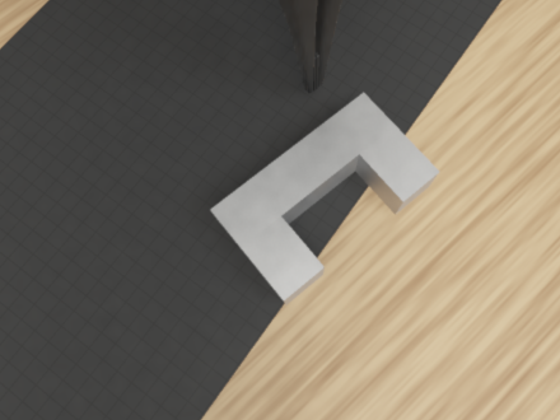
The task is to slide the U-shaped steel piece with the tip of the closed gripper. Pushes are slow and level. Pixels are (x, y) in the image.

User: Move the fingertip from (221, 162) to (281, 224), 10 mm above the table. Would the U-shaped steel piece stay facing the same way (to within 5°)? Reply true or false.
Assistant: false
